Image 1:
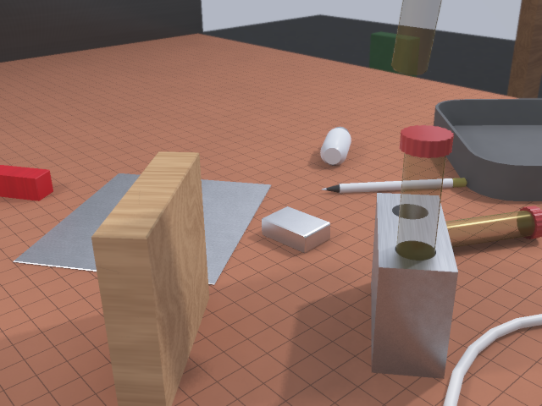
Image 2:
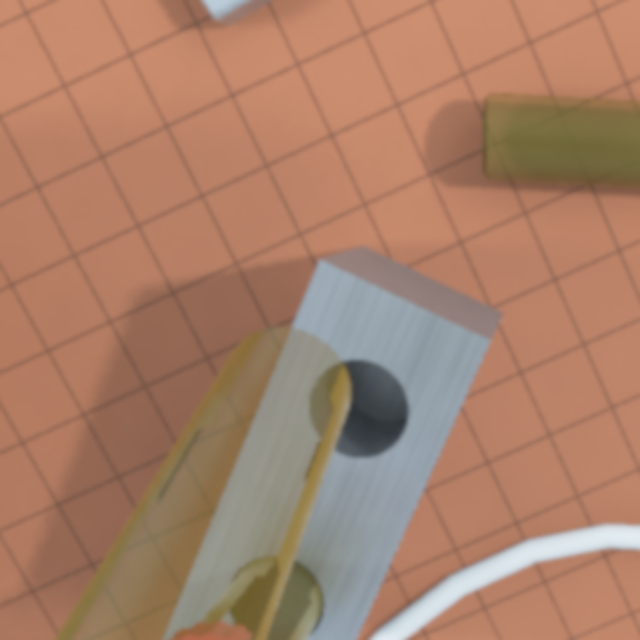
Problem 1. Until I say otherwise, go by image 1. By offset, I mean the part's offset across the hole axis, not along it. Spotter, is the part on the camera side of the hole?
No
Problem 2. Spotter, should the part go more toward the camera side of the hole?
Yes
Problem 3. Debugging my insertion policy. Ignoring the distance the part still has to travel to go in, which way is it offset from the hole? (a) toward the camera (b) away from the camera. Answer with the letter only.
b
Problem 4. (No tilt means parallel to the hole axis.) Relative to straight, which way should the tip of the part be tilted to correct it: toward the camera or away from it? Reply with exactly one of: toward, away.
toward
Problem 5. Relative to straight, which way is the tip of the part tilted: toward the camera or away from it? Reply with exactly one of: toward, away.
away
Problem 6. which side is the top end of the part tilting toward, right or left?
right
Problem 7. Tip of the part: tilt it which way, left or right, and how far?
6° to the right
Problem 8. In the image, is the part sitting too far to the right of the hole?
No
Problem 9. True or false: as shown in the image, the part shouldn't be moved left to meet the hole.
True
